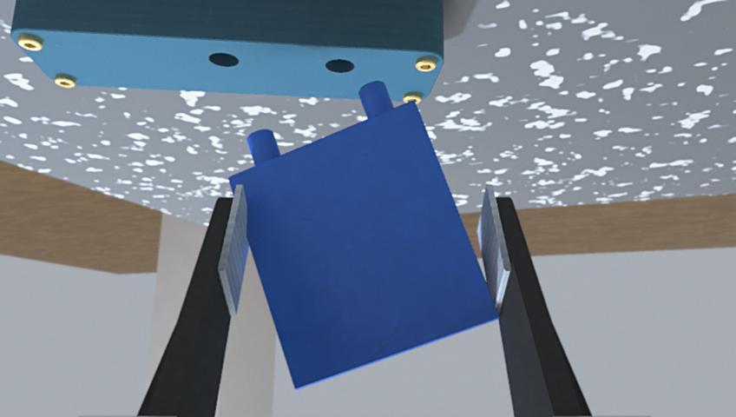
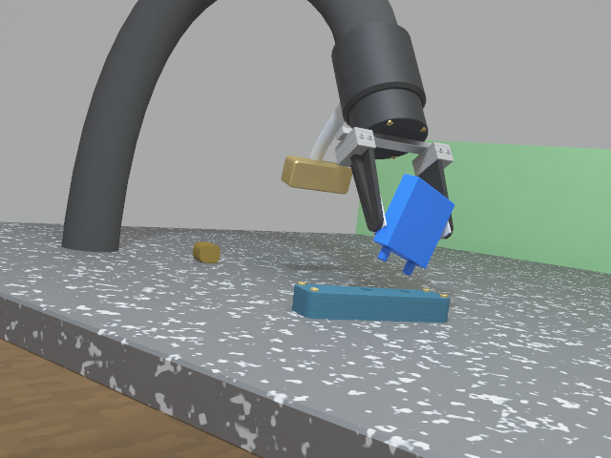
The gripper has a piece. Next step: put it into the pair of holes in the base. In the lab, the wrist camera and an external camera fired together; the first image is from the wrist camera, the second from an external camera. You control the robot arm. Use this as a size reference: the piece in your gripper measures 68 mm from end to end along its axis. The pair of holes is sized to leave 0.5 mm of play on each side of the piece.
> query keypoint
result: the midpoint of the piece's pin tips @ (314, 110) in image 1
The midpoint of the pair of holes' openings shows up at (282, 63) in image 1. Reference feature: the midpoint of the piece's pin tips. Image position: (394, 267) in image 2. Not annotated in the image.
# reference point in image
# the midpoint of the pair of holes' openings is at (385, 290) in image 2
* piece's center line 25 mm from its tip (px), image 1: (344, 195)
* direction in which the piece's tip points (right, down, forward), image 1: [-0.33, -0.92, 0.19]
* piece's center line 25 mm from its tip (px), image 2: (407, 238)
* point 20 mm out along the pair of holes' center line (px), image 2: (388, 264)
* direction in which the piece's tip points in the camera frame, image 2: [-0.43, 0.90, -0.07]
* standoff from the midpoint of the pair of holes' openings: 17.5 mm
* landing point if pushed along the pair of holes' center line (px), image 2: (391, 289)
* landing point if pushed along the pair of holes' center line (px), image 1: (316, 52)
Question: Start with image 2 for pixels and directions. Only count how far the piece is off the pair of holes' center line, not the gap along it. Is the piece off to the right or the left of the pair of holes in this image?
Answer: The right
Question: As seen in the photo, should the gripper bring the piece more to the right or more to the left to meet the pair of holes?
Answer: It should bring it more to the left.
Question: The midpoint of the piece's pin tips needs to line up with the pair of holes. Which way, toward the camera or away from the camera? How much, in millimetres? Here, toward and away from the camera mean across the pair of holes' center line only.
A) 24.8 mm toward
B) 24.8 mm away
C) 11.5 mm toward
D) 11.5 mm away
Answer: C
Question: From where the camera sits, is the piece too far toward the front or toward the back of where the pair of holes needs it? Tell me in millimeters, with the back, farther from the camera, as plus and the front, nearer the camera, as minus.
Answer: +11.5 mm
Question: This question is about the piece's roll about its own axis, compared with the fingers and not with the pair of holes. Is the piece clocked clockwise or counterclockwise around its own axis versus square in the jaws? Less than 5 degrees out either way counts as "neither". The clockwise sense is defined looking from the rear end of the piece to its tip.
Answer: counterclockwise
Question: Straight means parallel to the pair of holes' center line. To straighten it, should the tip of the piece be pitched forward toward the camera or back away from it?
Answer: The tip should be pitched back away from the camera.
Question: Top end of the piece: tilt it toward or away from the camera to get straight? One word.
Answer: toward
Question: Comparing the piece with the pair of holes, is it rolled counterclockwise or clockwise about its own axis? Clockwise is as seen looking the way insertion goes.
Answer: counterclockwise
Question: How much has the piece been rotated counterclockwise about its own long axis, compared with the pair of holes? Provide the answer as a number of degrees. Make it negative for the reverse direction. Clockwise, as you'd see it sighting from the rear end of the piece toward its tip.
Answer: +18
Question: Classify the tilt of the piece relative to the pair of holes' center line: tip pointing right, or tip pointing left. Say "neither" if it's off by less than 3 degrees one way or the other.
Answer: left
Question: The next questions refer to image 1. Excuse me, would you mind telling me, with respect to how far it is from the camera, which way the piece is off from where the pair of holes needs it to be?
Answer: Too near the camera
